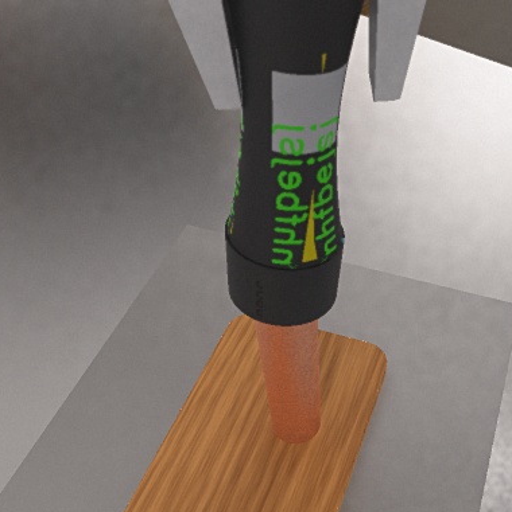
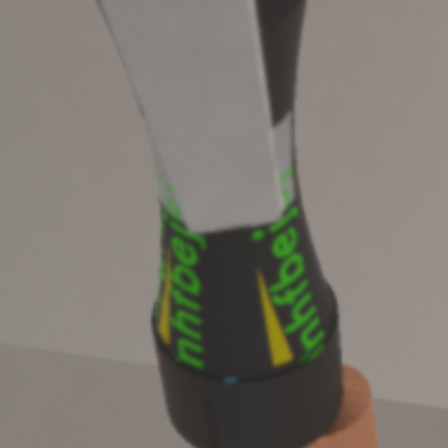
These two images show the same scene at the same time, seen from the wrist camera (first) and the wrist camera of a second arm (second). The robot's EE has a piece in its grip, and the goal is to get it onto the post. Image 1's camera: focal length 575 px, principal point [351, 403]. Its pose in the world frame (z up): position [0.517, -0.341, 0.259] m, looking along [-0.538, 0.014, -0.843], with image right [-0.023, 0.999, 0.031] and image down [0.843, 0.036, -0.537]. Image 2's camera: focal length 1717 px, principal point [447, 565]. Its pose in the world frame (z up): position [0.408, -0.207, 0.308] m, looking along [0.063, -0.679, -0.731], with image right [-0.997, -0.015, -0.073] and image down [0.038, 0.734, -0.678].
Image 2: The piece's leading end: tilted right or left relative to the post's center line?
left
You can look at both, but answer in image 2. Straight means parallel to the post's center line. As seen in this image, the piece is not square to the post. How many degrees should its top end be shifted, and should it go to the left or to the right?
3.2 degrees, to the left
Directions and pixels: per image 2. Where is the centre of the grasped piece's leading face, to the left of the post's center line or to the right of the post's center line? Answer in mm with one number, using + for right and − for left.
-6.3
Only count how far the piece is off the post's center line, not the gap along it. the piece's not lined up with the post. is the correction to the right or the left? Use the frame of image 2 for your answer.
to the right
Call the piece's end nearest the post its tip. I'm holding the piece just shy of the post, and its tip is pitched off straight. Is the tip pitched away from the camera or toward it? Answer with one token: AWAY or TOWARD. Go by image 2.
AWAY
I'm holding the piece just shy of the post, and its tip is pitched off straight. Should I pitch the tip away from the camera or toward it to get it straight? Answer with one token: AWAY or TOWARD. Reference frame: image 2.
TOWARD
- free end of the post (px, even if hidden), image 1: [281, 270]
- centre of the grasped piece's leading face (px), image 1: [283, 288]
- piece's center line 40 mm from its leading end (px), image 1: [292, 61]
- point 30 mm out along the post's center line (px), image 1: [267, 125]
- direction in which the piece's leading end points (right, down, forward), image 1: [-0.13, 0.59, 0.79]
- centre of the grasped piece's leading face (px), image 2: [255, 396]
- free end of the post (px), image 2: [312, 398]
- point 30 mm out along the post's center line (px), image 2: [274, 178]
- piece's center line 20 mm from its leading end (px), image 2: [238, 265]
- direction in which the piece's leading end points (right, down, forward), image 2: [0.00, 0.61, 0.79]
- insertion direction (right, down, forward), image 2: [0.07, 0.68, 0.73]
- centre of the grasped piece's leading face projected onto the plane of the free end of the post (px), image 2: [257, 406]
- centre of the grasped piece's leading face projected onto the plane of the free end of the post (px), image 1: [283, 294]
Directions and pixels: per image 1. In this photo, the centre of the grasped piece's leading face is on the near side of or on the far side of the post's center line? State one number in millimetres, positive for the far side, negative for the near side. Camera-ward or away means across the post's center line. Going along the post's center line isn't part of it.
-6.3
